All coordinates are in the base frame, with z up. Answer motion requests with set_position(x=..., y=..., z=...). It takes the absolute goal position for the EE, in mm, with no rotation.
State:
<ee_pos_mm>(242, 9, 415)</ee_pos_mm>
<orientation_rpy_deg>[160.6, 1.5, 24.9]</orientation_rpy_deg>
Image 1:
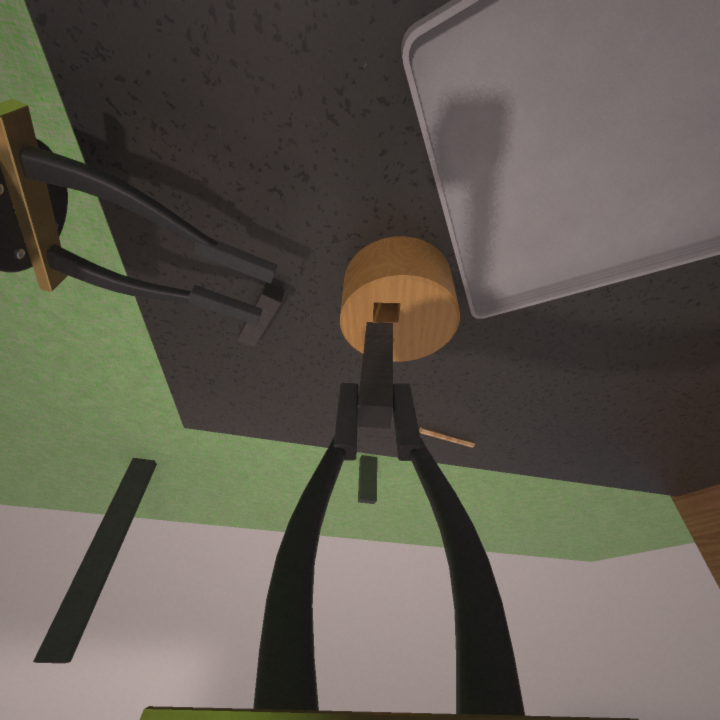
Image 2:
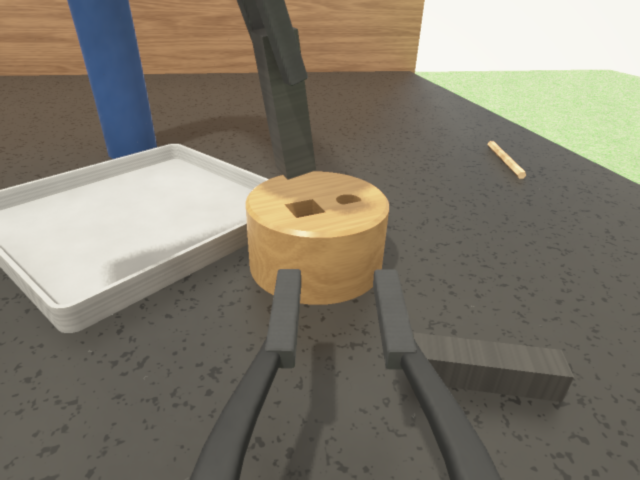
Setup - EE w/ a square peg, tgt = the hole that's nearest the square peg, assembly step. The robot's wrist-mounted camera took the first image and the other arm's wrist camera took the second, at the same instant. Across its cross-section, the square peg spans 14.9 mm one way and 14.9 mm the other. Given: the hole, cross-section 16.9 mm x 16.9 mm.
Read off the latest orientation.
[160.6, 1.5, 24.9]
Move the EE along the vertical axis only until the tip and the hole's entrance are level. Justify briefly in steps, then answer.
Now at (242, 9, 415)
Move by (0, 0, -25)
x: 242 + 0 = 242
y: 9 + 0 = 9
z: 415 - 25 = 390
=> set_position(x=242, y=9, z=390)
